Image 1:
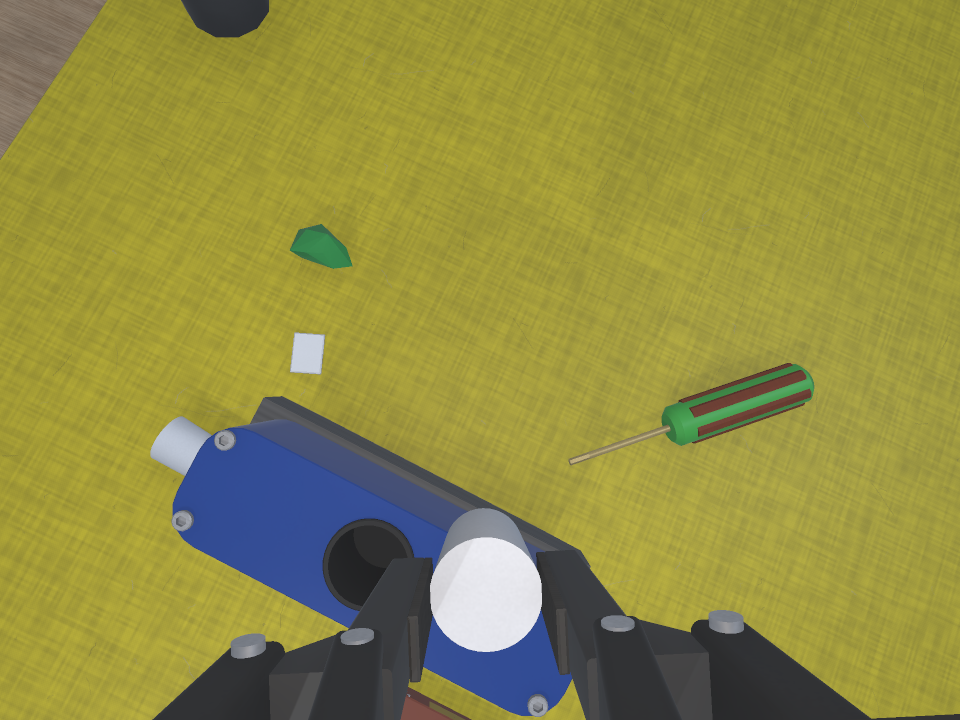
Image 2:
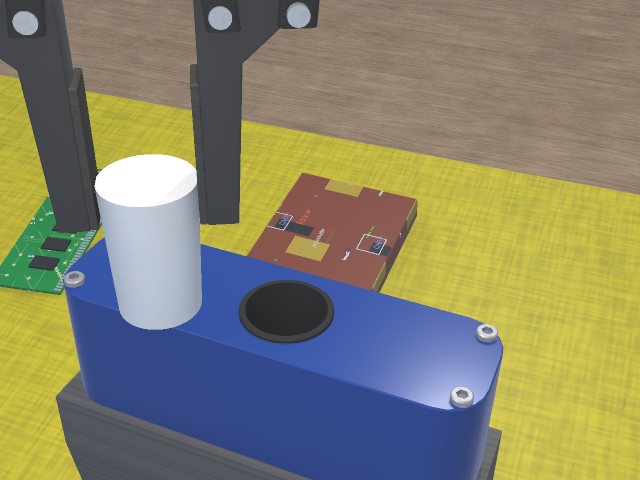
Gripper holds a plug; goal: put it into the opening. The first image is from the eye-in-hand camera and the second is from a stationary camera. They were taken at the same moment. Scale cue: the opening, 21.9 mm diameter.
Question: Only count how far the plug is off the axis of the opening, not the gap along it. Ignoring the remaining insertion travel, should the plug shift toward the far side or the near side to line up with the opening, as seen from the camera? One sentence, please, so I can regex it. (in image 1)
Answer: It should shift toward the far side.
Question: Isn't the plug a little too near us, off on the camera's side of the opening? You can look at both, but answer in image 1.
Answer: Yes
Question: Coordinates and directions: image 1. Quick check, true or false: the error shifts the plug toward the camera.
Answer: True
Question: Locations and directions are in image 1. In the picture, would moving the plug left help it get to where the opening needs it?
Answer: Yes
